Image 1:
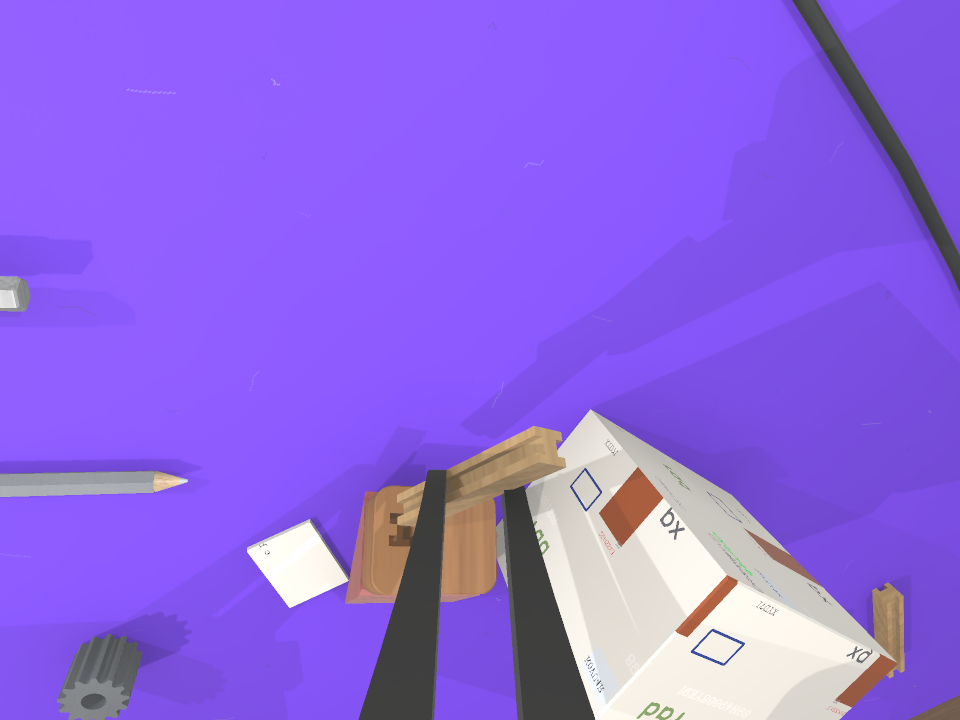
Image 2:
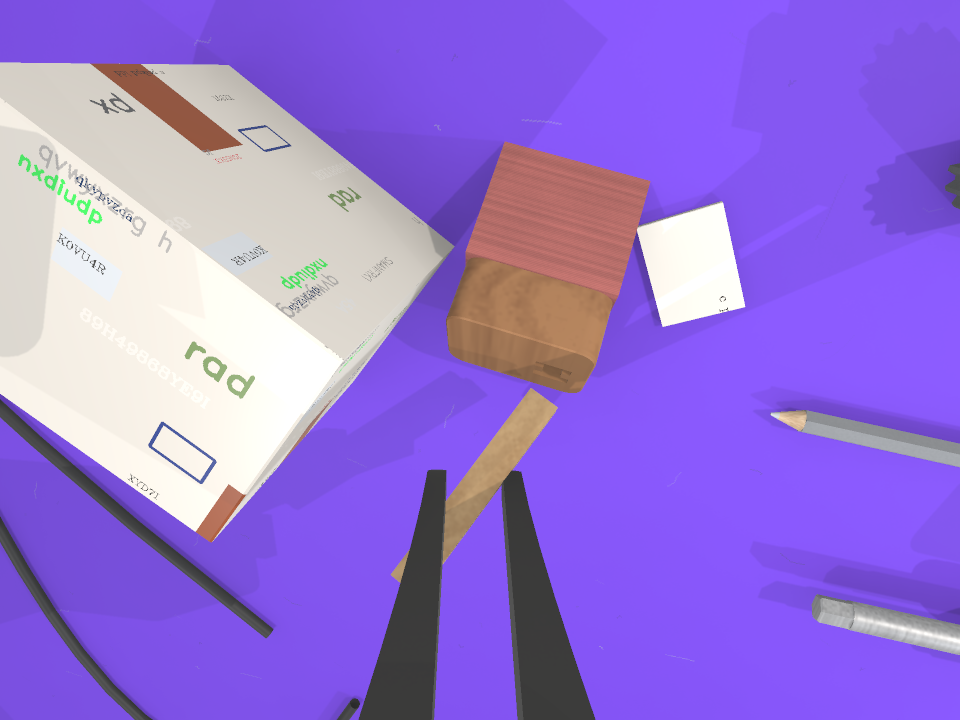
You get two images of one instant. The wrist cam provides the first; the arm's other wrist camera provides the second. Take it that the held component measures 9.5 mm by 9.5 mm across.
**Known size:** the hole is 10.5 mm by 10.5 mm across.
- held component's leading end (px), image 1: [409, 511]
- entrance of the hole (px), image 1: [405, 529]
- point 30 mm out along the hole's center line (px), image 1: [428, 520]
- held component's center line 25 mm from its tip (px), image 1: [456, 490]
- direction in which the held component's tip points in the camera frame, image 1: [-0.62, 0.41, 0.67]
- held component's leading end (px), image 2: [543, 399]
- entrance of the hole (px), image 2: [551, 372]
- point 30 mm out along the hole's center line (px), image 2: [522, 471]
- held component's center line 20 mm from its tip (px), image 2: [502, 454]
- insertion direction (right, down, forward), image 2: [0.31, -0.90, 0.32]
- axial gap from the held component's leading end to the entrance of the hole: 7.1 mm
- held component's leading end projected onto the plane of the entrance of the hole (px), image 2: [550, 378]
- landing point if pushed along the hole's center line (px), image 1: [405, 513]
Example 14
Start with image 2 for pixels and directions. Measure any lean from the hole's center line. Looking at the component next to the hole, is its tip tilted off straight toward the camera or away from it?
Its tip is tilted off toward the camera.
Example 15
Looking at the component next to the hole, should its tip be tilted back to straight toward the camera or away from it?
Its tip should be tilted back away from the camera.
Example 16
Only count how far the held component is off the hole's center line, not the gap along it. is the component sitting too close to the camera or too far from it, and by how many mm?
too far from the camera, 5.1 mm
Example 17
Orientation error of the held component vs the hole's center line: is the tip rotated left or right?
right
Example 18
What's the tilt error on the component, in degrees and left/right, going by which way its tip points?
20° right
